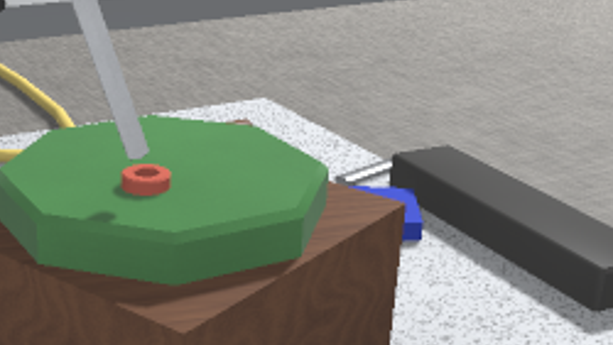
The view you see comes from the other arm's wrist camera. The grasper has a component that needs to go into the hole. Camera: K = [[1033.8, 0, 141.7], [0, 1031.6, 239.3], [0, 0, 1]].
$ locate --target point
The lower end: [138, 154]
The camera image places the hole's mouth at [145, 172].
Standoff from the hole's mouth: 6.3 mm
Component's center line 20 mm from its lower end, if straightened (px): [137, 57]
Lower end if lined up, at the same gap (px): [145, 143]
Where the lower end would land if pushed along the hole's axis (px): [138, 182]
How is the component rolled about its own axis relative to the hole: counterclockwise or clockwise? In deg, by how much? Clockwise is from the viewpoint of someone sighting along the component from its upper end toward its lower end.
Can't tell exactly from this view: somewhere between 18.0 degrees clockwise and 29.0 degrees counterclockwise. I'd look again from closer, or from another side.
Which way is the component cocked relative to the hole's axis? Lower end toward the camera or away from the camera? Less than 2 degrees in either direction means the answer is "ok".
Away
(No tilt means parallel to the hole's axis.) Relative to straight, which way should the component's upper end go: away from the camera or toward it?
Its upper end should go away from the camera.
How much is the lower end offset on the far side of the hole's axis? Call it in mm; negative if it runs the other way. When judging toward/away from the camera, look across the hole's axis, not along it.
-6.1
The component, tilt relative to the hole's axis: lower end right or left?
Right
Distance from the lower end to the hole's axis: 6.3 mm
